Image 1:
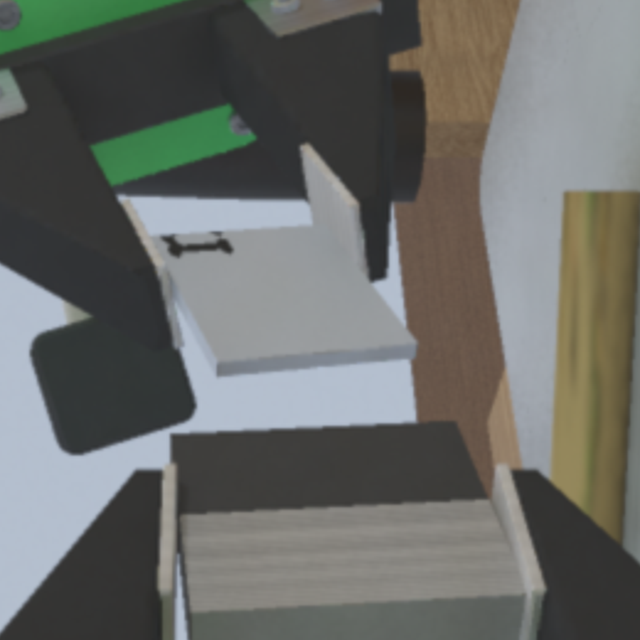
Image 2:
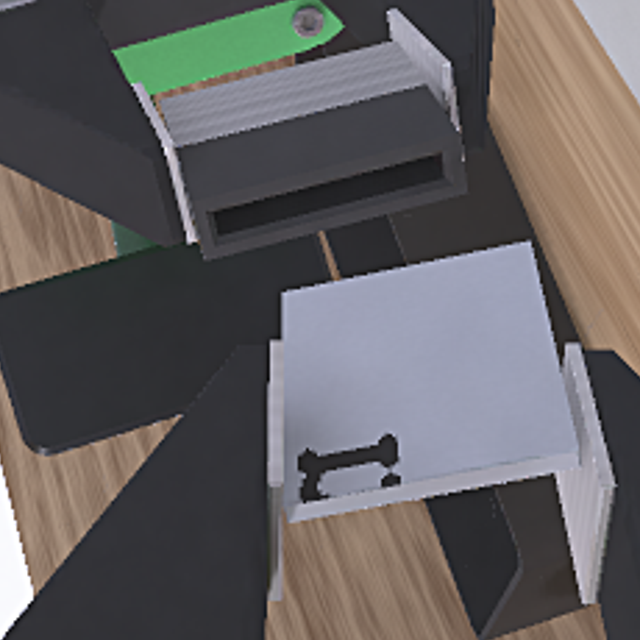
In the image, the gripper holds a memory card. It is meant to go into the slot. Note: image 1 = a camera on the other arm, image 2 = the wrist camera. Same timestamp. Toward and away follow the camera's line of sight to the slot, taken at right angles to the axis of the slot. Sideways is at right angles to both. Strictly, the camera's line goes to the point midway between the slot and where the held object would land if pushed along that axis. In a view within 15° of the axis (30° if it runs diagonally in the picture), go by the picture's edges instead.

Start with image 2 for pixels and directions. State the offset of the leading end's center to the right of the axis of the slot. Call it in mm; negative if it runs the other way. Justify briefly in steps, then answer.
Leading end at (407, 274), slot at (331, 197)
Gap along the axis ≈ 19.0 mm
Pushed straight in, it lands at (363, 189)
Its miss has a component of 32.7 px to the right
Scale that way ≈ 9.54 px/mm
Offset = 32.7 / 9.54 = 3.4 mm
Answer: 3.4

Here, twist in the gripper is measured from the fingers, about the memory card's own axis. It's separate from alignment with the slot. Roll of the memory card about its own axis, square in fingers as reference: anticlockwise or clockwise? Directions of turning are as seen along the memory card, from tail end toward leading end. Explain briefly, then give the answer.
Across its leading end, its midline runs from (285, 300) to (532, 248)
Square in the fingers, that would run from (282, 273) to (533, 276)
So it's rolled about 15° anticlockwise
Answer: Anticlockwise

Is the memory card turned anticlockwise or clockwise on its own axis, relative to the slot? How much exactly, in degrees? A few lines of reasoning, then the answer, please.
Across its leading end, its midline runs from (285, 300) to (532, 248)
Matched to the slot, that would run from (284, 294) to (533, 255)
So it's rolled about 3° anticlockwise
Answer: Anticlockwise, 3°

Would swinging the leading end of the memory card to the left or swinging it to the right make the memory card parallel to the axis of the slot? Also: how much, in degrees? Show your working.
Leading end at (407, 274)
30 mm back along its center line: (429, 471)
If it were straight, that would be at (497, 450)
The difference has a component of 71.0 px to the left
At about 12.46 px/mm, that's 71.0 / 12.46 = 5.7 mm
Its tail end leans asin(5.7 / 30) = 11° that way, so its leading end points to the right
Answer: Left, 11°

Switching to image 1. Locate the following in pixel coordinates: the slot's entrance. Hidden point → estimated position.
(312, 456)

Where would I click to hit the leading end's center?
(319, 360)

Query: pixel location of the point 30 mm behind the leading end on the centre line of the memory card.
(241, 243)

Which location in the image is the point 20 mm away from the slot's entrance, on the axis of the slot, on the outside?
(286, 358)

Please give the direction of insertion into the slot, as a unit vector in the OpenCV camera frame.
[0.08, 0.56, -0.82]

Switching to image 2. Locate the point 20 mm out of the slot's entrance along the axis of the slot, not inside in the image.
(374, 288)

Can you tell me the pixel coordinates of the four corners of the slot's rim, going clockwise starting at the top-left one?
(213, 214), (443, 155), (447, 180), (219, 239)

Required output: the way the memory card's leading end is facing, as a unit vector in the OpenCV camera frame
[0.00, -0.57, 0.82]

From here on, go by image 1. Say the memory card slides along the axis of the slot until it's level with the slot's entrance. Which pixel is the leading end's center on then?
(346, 454)

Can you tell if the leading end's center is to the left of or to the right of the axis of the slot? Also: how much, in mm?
Right, 3.4 mm
